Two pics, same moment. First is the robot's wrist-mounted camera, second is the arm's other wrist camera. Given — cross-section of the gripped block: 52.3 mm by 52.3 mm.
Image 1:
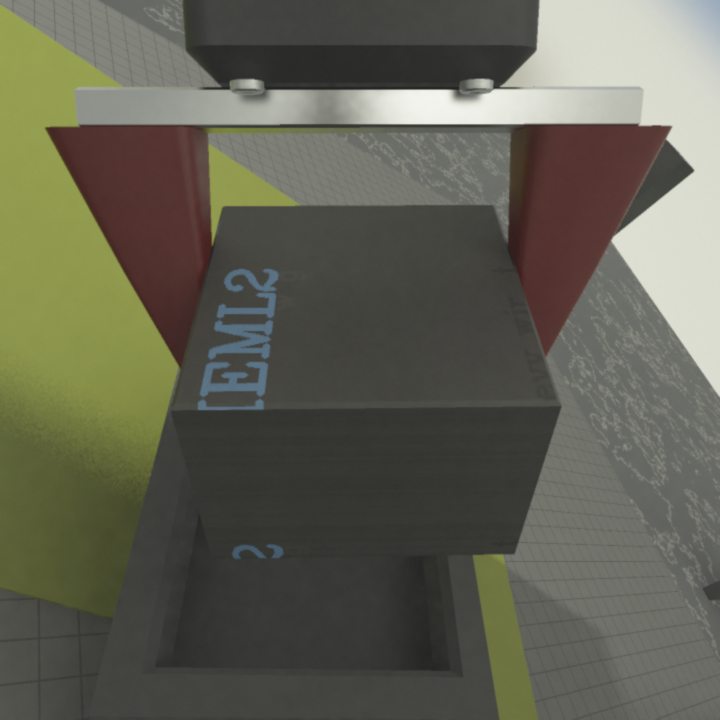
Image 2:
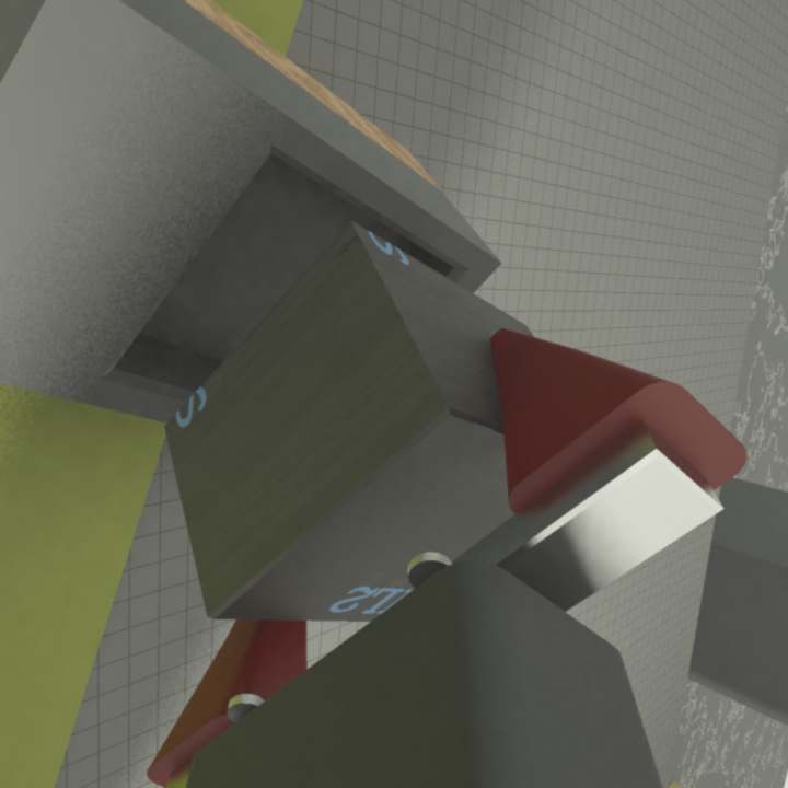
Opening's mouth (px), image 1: (310, 534)
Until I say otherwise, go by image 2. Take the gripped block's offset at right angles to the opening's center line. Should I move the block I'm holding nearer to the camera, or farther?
I should move it farther.
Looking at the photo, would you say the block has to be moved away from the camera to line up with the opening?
Yes
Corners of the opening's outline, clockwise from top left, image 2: (274, 158), (458, 272), (313, 430), (114, 374)
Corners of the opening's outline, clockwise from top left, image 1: (200, 431), (424, 440), (452, 666), (153, 662)
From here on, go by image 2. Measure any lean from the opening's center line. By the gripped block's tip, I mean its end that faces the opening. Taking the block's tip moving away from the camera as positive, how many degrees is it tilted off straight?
-2°
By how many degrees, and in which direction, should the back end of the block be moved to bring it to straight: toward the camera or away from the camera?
2°, toward the camera
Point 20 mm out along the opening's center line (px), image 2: (328, 380)
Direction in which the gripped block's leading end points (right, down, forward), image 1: [-0.01, 0.73, 0.68]
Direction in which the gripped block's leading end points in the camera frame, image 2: [-0.35, -0.75, 0.56]
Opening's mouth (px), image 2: (297, 320)
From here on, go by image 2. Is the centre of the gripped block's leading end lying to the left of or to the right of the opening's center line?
Right
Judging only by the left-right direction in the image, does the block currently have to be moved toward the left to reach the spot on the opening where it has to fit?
Yes
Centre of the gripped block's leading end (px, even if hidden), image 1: (360, 441)
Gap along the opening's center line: 27.8 mm
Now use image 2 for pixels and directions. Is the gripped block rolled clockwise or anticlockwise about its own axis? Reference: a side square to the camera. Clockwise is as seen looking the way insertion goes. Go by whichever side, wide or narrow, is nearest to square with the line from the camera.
Anticlockwise
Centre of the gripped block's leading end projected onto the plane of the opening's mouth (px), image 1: (350, 519)
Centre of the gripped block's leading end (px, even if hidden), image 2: (355, 370)
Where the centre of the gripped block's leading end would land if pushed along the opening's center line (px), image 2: (307, 284)
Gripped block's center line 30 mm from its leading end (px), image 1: (362, 329)
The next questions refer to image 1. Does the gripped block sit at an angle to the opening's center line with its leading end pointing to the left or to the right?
Right
